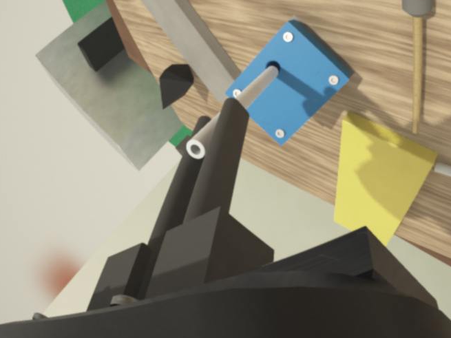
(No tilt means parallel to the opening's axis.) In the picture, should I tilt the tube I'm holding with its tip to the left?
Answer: Yes

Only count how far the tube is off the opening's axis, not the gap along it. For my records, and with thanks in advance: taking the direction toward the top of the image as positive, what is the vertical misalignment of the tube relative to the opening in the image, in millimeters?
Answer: -1 mm

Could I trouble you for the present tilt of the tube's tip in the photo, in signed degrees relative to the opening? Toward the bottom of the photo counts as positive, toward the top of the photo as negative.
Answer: -4°

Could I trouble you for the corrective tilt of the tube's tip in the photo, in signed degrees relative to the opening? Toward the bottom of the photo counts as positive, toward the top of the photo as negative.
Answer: +4°

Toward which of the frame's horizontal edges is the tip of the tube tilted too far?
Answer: Toward the top edge
